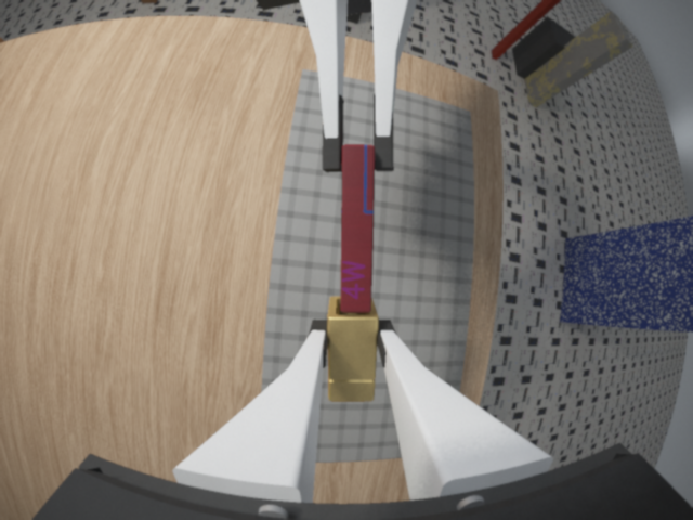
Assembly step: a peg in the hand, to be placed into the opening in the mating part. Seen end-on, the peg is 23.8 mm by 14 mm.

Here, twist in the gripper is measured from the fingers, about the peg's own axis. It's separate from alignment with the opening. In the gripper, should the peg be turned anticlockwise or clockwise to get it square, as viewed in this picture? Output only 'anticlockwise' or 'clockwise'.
clockwise
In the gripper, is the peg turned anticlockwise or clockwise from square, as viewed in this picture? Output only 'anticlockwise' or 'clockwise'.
anticlockwise
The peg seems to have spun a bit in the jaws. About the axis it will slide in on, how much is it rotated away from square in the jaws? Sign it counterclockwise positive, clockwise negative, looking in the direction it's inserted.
10°
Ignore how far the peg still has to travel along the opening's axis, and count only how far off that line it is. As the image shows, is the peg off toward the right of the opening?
Yes
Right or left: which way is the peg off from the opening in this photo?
It's off to the right.
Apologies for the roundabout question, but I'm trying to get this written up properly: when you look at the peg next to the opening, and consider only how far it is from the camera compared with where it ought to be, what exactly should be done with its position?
Move it farther from the camera
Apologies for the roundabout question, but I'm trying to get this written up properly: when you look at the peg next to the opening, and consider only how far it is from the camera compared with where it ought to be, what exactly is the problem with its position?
It's too close to the camera
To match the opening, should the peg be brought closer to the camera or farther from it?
Farther
